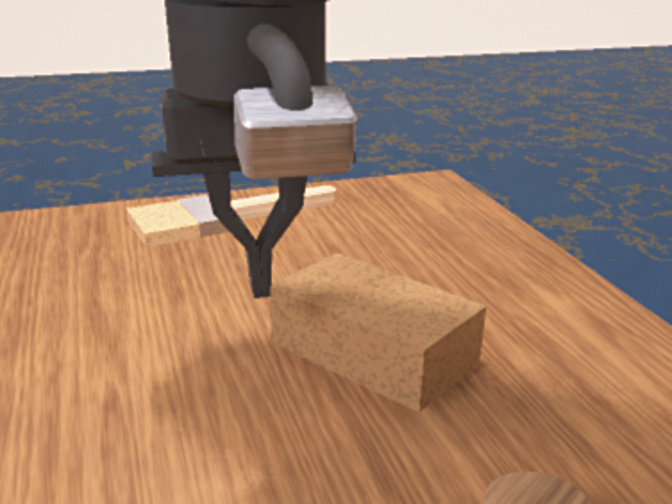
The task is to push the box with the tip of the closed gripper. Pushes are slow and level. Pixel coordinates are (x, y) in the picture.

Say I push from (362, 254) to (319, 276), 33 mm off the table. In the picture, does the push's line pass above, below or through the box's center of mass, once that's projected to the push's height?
Above it

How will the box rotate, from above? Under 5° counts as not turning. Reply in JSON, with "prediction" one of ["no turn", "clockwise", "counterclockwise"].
{"prediction": "counterclockwise"}
